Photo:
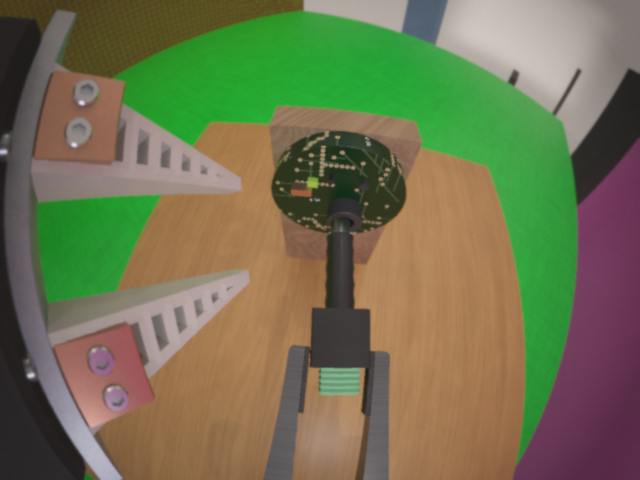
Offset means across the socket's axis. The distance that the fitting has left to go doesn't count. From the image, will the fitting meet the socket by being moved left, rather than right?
No

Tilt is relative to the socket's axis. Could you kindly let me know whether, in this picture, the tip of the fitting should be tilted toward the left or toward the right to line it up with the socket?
The tip should be tilted toward the right.

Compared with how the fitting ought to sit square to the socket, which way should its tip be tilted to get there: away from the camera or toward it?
Away from the camera

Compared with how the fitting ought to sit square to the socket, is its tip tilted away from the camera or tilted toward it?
Toward it

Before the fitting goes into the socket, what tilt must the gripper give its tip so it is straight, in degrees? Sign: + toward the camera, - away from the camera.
-5°

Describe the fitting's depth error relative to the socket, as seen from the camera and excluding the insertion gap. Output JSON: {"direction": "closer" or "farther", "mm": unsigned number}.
{"direction": "closer", "mm": 4.7}

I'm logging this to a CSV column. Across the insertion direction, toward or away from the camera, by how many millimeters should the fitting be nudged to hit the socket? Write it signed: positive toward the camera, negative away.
-4.7
